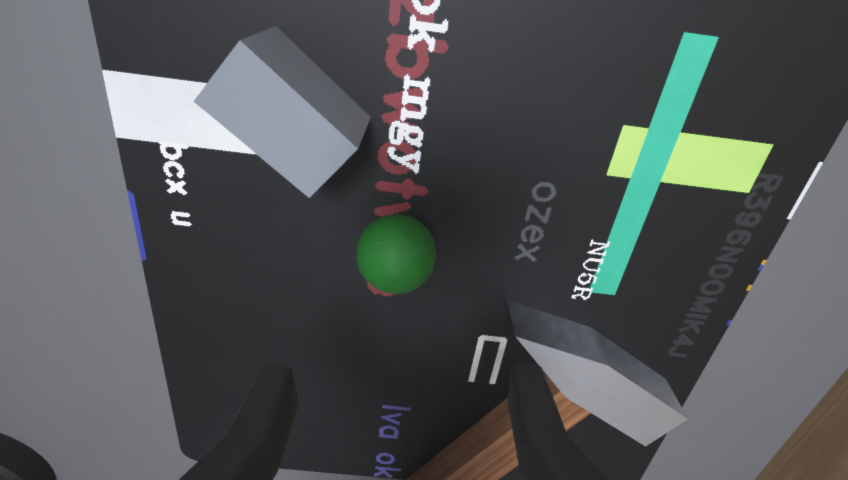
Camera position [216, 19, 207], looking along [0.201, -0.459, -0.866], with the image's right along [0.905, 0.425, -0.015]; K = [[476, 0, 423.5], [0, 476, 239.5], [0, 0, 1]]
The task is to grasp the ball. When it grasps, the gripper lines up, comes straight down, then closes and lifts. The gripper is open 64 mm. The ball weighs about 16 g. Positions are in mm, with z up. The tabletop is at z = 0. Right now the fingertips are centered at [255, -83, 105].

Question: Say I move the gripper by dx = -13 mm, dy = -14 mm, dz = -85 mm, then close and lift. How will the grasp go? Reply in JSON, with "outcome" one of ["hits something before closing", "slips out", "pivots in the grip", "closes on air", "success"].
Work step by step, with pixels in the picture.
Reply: Open fingertips: [306, 256] and [444, 255]
Their height above the table: 20 mm
Way in: clear.
The fingers overlap it by 17 mm from their tips.
Width at the pads: 36 mm
Once gripped, the pads press on it about 10° from head-on.
Weight: about 16 g
Center of mass: [396, 253], 1 mm horizontally from the middle of where it's gripped
The pads can hold that.
Answer: {"outcome": "success"}
